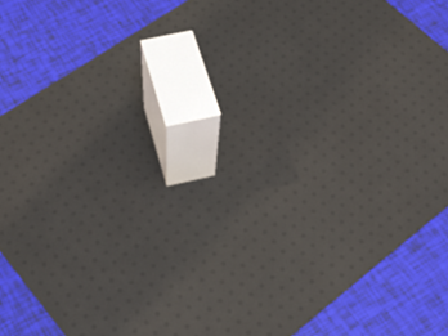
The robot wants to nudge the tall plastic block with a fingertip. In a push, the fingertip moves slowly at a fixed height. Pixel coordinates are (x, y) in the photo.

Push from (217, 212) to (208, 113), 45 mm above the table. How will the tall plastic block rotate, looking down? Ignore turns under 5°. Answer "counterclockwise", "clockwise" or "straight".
counterclockwise

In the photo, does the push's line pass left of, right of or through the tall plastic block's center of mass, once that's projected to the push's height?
Right of it

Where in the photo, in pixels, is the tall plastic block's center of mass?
(179, 110)

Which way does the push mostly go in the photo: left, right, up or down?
up
